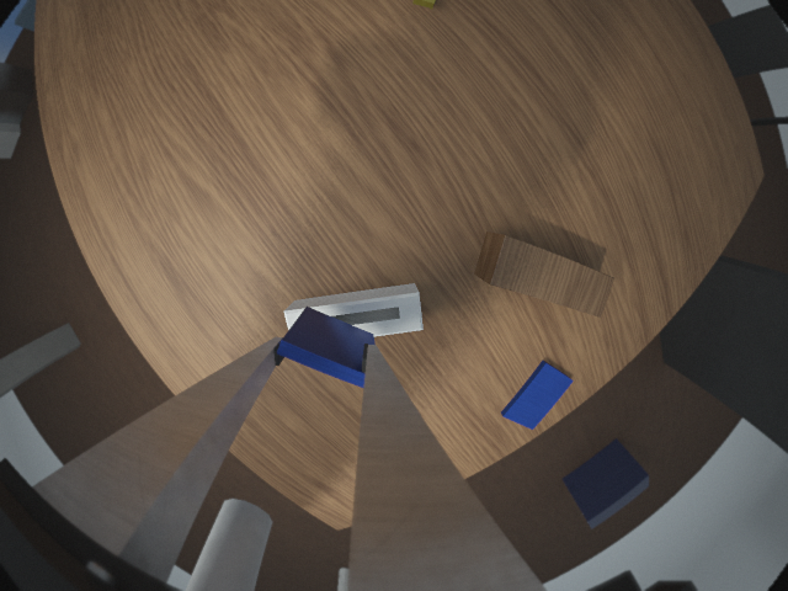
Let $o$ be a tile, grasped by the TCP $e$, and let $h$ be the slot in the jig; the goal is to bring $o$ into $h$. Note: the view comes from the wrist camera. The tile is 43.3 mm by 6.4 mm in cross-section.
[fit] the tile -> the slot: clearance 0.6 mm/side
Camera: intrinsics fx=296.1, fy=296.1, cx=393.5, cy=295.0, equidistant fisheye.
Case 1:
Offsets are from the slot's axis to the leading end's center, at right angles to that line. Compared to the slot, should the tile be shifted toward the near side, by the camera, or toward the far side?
Toward the near side, 5.3 mm.

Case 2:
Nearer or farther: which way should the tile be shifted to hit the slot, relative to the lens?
Nearer

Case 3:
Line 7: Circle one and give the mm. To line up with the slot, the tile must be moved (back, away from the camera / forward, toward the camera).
Forward, toward the camera, 5.3 mm

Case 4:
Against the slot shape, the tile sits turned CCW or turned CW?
CW

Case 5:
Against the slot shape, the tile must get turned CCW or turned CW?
CCW

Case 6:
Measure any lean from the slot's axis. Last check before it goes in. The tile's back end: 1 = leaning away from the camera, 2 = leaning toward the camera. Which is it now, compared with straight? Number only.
2

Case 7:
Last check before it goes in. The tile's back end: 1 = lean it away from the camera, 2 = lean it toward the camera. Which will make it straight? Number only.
1

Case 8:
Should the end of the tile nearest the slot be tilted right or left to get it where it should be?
right

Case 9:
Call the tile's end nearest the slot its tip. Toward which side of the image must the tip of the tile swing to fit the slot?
Right

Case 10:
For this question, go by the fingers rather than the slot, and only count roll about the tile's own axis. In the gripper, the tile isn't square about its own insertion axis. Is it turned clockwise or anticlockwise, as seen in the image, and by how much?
clockwise, 20°

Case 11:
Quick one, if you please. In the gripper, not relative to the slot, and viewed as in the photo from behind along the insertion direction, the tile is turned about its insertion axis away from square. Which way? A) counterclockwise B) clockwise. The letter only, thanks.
B

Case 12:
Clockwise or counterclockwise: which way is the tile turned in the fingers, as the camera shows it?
clockwise

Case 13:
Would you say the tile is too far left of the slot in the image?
Yes

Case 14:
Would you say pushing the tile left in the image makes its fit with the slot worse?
Yes
